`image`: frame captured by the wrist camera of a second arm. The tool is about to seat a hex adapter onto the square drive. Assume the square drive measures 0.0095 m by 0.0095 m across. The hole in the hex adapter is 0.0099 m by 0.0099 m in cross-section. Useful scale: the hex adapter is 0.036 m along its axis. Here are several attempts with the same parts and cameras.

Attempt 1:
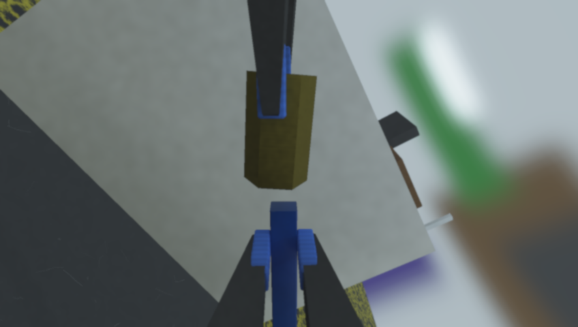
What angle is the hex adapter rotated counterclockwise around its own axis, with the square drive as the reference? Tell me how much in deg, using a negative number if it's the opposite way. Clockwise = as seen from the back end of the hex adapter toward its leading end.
0.9
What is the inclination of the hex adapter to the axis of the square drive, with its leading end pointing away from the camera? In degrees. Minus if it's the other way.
3.2
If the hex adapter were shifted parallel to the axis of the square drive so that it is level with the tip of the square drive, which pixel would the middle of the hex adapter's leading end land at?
(275, 202)
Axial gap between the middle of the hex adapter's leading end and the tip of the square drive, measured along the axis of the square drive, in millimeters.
9 mm

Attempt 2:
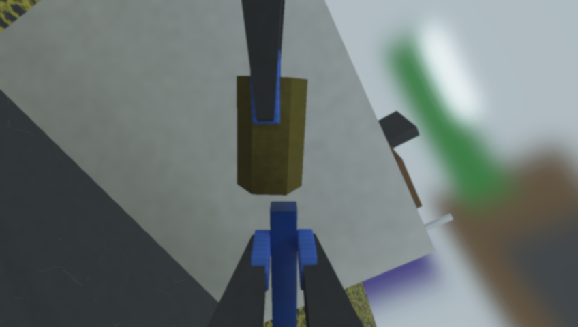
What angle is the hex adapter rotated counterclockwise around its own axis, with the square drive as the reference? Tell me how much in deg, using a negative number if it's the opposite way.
1.9
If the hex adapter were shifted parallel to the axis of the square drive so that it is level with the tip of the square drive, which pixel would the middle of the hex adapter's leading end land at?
(269, 205)
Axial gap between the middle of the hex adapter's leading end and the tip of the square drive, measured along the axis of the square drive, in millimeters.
7 mm

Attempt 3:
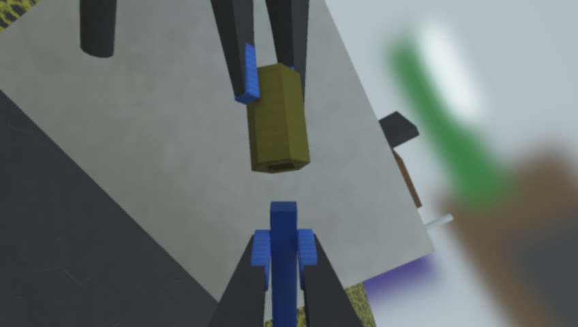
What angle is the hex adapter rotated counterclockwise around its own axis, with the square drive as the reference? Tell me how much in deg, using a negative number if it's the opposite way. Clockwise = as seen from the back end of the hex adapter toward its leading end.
-9.5
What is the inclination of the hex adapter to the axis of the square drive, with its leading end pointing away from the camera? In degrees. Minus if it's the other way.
-27.6
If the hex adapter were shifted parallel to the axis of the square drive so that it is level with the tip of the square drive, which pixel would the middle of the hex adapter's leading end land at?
(280, 197)
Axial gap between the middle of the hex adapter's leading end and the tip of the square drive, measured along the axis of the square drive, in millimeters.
12 mm

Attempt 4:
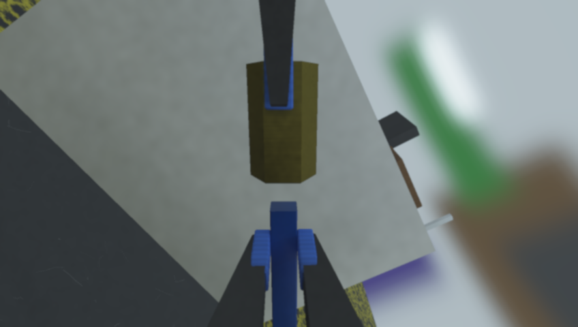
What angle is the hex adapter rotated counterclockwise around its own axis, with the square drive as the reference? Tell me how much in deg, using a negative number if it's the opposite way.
0.0
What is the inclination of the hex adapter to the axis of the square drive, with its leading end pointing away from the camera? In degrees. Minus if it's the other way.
0.0
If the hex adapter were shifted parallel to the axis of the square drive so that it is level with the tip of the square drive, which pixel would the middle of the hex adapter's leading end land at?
(283, 206)
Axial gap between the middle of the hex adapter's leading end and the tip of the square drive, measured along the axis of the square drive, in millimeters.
11 mm

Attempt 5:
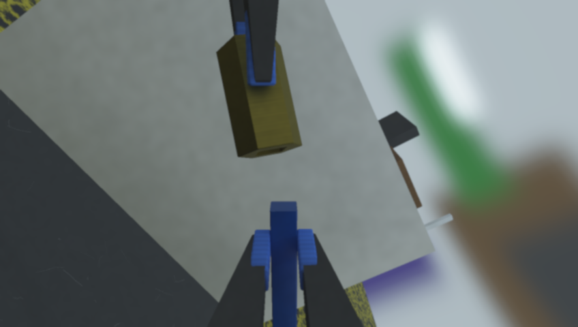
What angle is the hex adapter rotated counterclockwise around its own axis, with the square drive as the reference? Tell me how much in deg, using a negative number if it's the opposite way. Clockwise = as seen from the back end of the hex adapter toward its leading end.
14.7
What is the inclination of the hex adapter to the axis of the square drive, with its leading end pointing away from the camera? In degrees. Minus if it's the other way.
-18.9
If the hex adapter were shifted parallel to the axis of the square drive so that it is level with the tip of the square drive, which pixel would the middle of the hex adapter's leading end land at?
(272, 205)
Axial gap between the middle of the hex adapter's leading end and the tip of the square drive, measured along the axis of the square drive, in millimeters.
20 mm

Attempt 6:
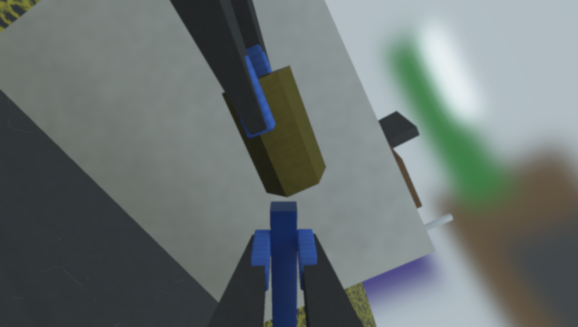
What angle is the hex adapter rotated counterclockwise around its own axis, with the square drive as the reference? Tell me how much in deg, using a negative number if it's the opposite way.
9.5
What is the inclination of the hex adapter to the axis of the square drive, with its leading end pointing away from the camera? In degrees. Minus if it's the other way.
6.6
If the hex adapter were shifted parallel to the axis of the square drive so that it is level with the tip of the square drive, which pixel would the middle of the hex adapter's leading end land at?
(296, 205)
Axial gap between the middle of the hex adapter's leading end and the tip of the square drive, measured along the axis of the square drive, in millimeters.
9 mm

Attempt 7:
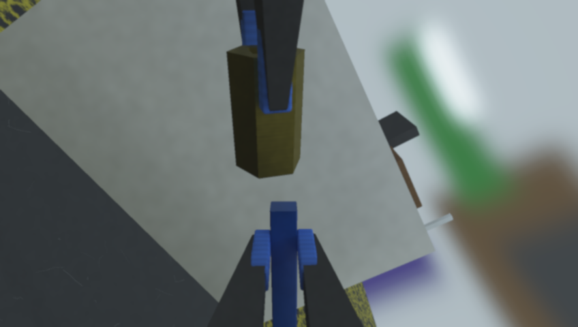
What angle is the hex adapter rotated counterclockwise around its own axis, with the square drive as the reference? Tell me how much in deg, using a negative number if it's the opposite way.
16.0
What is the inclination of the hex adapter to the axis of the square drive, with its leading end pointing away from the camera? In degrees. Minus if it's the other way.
15.7
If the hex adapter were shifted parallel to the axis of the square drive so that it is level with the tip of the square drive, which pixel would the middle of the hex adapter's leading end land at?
(269, 205)
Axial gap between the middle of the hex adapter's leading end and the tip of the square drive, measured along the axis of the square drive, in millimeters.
16 mm

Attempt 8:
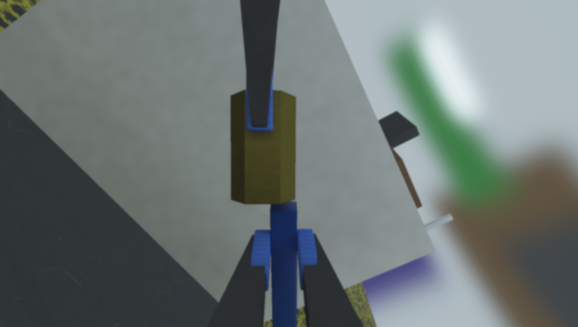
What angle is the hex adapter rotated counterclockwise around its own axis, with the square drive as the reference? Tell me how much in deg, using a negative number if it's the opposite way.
3.0
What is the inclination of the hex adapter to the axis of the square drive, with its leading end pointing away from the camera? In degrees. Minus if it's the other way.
-12.5
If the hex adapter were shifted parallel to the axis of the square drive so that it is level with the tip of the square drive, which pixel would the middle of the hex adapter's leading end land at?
(263, 206)
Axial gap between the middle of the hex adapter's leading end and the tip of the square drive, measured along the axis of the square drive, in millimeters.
2 mm
